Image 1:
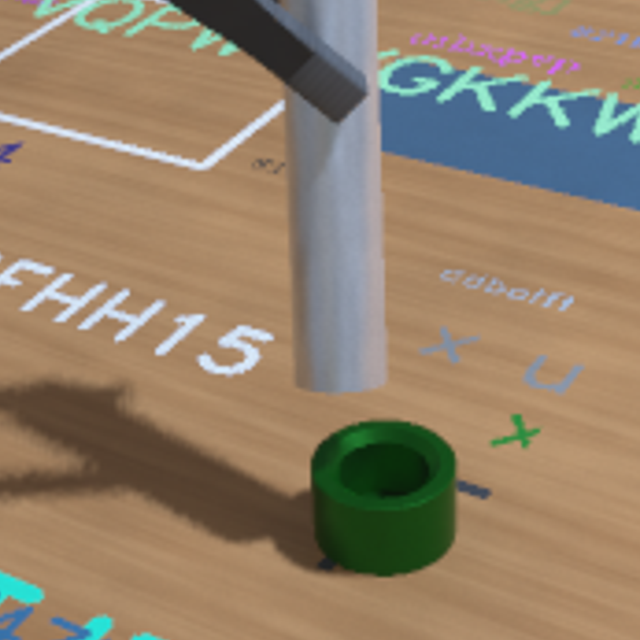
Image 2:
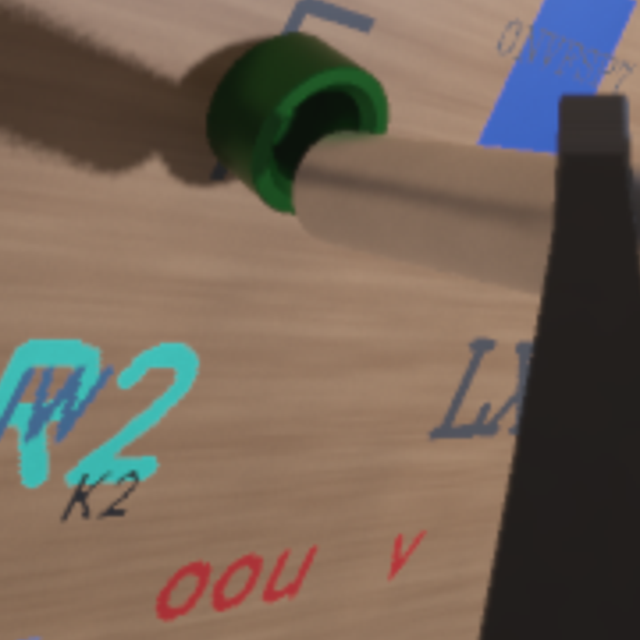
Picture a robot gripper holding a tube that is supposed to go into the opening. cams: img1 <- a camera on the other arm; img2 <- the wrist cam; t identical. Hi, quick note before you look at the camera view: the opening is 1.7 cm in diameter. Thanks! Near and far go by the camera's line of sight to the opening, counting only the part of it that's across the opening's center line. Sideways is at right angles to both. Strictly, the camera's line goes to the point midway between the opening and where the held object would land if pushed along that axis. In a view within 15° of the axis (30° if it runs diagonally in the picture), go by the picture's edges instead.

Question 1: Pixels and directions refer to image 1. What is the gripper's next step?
Swing the tube's tail end 22.2° toward the viewer, pivoting on its tip. Shift the tube 7.2 mm to the right and 2.7 mm toward the viewer. Then slide it straight in.
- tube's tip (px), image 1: (340, 382)
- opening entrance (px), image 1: (383, 462)
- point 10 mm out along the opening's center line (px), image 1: (382, 418)
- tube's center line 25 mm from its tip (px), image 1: (335, 244)
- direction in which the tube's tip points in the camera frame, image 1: [0.05, 0.97, 0.24]
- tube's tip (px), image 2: (341, 186)
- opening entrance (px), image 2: (324, 141)
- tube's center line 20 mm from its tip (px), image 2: (414, 199)
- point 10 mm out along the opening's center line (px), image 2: (357, 167)
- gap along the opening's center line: 16.5 mm
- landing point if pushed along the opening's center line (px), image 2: (286, 141)
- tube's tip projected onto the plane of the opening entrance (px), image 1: (343, 454)
